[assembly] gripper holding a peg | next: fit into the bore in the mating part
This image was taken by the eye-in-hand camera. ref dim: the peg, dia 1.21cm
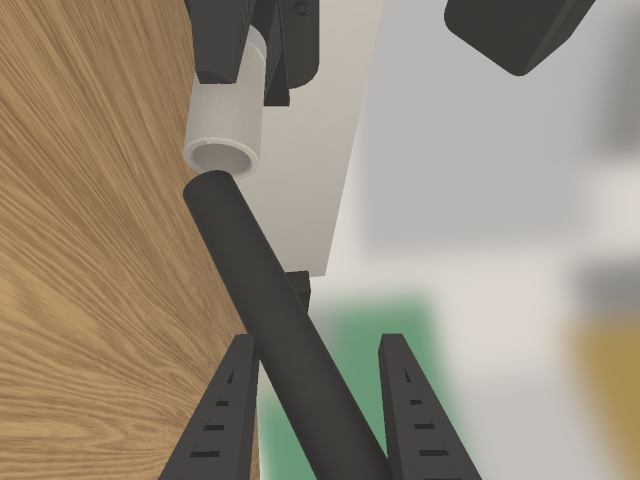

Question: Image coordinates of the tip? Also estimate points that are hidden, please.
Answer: (208, 188)
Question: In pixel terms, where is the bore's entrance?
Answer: (221, 161)
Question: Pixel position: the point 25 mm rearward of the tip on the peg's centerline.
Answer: (255, 278)
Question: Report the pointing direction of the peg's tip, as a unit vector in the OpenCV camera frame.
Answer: [-0.49, -0.79, 0.36]
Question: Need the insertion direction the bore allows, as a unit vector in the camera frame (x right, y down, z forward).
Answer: [-0.01, -0.93, 0.38]
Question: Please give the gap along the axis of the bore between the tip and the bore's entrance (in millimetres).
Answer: 4.6
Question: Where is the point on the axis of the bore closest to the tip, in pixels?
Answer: (219, 179)
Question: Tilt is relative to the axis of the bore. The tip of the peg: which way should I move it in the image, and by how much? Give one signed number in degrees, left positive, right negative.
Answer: -27°
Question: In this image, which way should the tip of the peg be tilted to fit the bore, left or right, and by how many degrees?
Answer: Right, 27 degrees
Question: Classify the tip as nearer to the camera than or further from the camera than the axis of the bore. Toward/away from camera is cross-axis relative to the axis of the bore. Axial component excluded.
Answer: further
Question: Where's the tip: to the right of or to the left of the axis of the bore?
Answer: left
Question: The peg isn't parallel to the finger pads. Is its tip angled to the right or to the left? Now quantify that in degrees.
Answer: 29° left
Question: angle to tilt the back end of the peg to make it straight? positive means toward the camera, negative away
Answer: -12°
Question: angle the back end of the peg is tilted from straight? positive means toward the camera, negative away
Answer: +12°
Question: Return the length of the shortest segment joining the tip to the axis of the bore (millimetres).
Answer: 5.3
